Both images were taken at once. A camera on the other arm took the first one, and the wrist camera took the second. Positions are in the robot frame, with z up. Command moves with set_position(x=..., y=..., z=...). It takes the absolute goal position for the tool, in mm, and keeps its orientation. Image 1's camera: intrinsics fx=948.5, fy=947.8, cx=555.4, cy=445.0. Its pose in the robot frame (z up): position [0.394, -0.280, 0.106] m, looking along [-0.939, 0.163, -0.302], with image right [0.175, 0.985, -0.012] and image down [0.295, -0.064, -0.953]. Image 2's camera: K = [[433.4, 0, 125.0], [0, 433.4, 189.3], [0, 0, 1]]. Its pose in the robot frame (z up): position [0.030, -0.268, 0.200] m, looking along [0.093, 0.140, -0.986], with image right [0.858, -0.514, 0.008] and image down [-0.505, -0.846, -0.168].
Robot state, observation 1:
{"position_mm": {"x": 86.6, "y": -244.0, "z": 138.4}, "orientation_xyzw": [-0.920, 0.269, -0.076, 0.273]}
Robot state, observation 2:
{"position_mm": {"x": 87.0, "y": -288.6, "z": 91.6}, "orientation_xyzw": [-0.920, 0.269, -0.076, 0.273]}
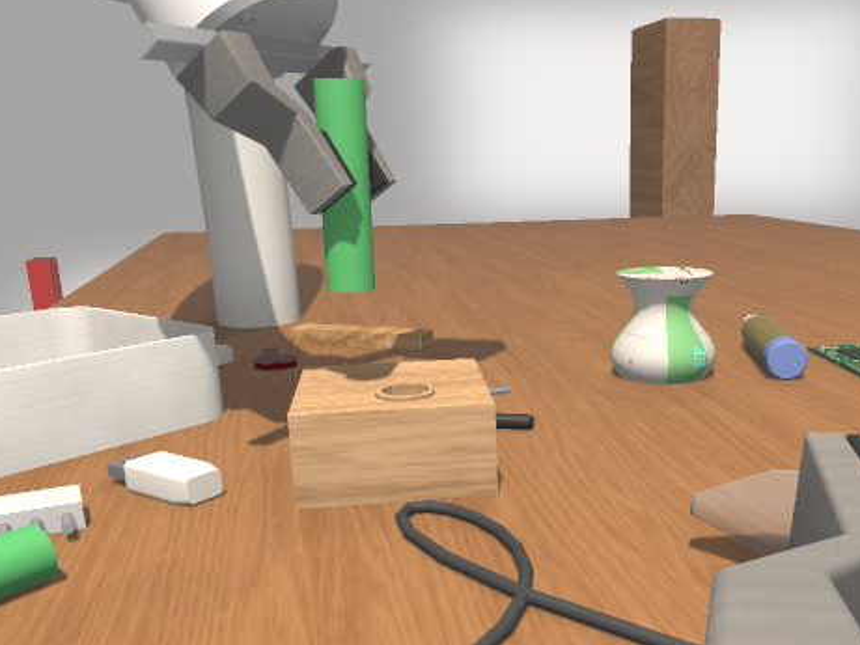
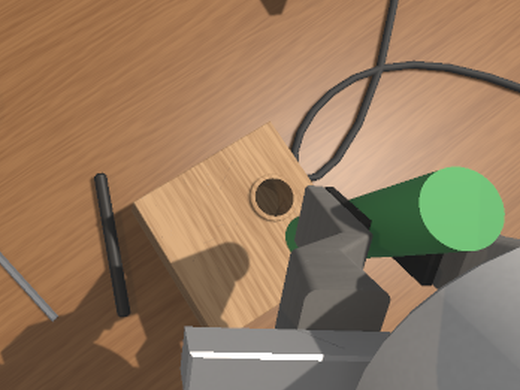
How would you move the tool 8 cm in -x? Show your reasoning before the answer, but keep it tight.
Now at {"x": 87.0, "y": -288.6, "z": 91.6}
Move by {"x": -80.0, "y": 0.0, "z": 0.0}
x: 87.0 - 80.0 = 7.0
y: -288.6 + 0.0 = -288.6
z: 91.6 + 0.0 = 91.6
So: set_position(x=7.0, y=-288.6, z=91.6)

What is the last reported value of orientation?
[-0.920, 0.269, -0.076, 0.273]
